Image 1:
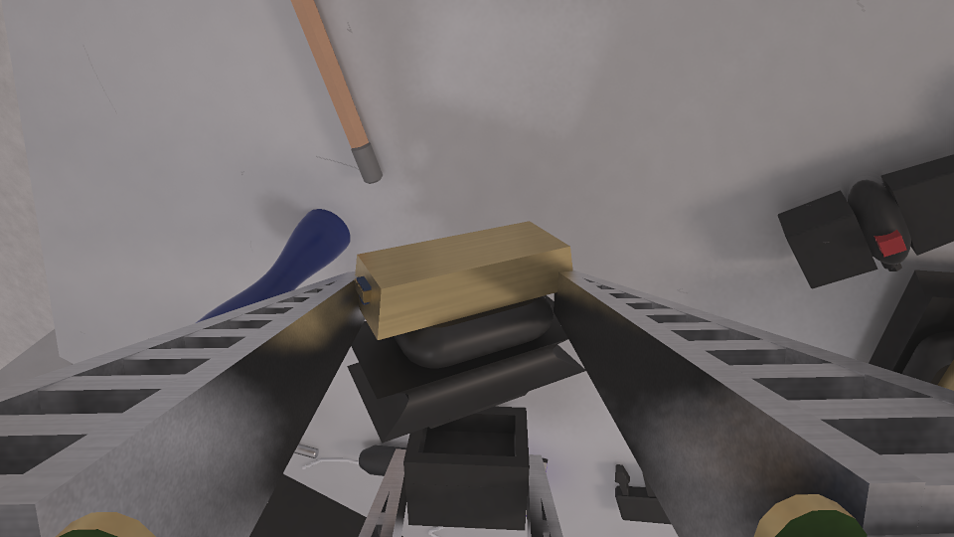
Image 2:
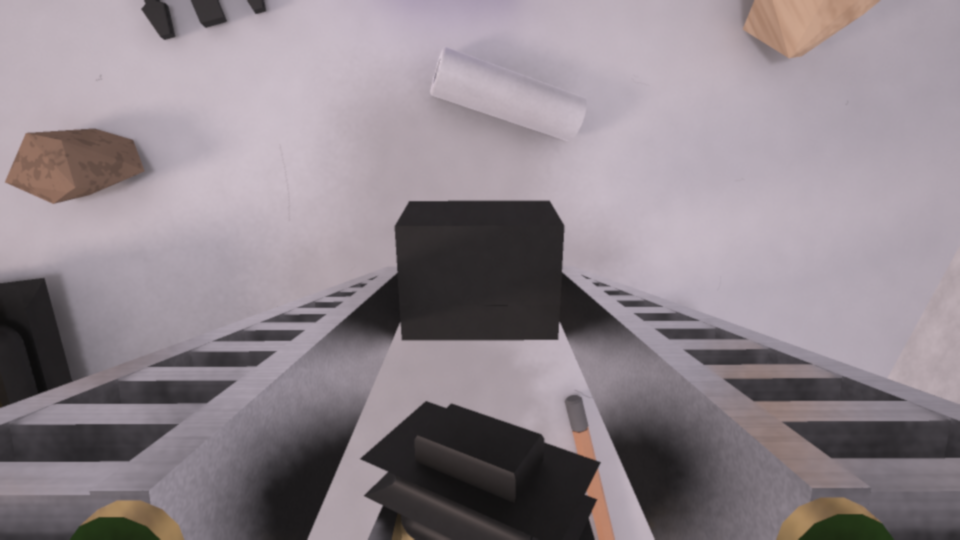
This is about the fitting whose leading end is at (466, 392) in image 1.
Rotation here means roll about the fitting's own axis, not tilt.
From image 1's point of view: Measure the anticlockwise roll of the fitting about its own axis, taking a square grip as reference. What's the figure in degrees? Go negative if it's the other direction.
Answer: 25
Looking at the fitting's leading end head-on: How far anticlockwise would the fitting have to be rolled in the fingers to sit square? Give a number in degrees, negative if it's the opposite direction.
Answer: 25
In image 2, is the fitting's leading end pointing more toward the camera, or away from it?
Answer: toward
